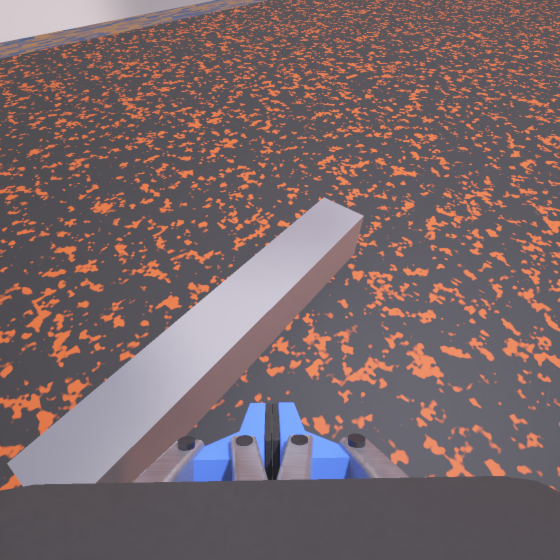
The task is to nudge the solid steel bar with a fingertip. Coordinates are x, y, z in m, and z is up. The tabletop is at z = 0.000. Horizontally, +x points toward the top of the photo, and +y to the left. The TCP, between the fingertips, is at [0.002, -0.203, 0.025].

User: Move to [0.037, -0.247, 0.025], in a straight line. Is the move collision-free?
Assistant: Yes

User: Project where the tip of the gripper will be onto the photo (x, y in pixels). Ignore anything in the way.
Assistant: [377, 341]
